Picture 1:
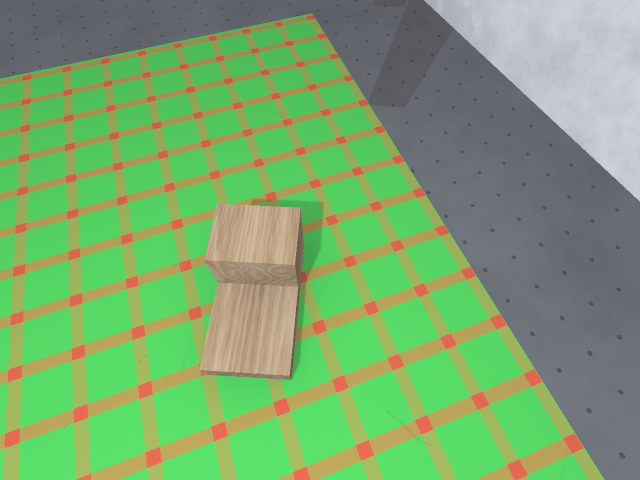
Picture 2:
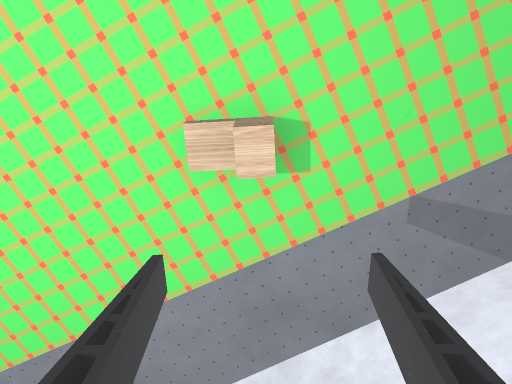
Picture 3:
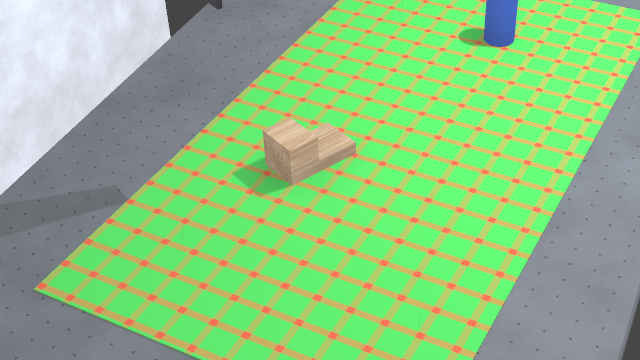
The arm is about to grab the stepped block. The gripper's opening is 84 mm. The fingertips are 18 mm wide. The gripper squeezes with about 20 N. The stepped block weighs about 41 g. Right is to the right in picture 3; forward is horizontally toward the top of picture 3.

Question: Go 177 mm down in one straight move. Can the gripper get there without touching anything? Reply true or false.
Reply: false
